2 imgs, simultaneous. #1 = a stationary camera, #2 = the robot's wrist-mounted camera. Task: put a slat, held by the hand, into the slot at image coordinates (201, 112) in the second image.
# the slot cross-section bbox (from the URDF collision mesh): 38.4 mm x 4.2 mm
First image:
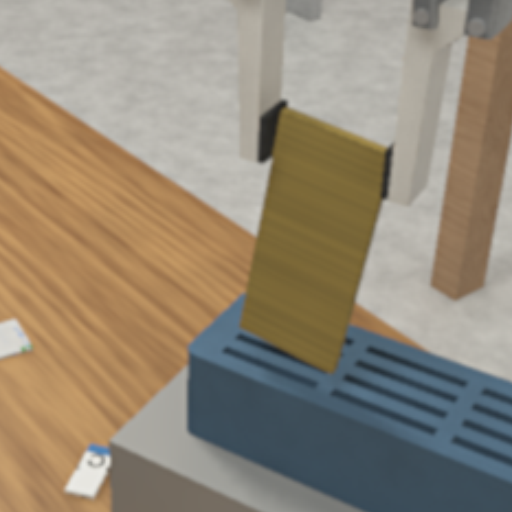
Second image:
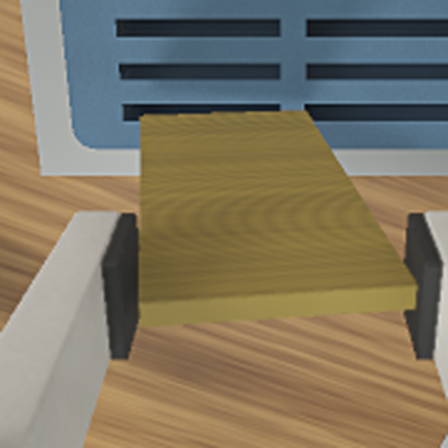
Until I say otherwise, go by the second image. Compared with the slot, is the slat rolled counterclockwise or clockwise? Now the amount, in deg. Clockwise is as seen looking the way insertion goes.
0°
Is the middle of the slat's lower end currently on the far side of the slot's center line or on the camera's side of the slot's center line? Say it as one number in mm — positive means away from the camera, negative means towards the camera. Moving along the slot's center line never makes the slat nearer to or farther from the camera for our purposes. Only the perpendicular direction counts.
-2
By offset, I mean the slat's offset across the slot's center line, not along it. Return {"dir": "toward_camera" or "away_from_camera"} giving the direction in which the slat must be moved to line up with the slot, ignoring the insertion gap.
{"dir": "away_from_camera"}
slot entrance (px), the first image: (269, 367)
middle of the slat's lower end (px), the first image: (286, 348)
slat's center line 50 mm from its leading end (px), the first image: (313, 235)
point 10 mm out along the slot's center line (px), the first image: (270, 344)
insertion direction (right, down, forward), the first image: [0.00, 0.86, 0.50]
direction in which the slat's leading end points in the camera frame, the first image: [-0.11, 0.81, 0.58]
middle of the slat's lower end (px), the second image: (224, 120)
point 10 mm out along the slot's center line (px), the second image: (198, 123)
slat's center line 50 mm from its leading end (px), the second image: (248, 198)
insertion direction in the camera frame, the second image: [0.00, -0.43, 0.90]
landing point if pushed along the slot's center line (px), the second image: (226, 109)
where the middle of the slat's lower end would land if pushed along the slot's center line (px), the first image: (285, 371)
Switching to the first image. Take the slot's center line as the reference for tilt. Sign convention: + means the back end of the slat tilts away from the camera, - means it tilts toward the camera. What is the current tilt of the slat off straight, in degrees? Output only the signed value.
-4
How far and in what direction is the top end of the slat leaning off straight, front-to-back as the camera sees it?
4° toward the camera
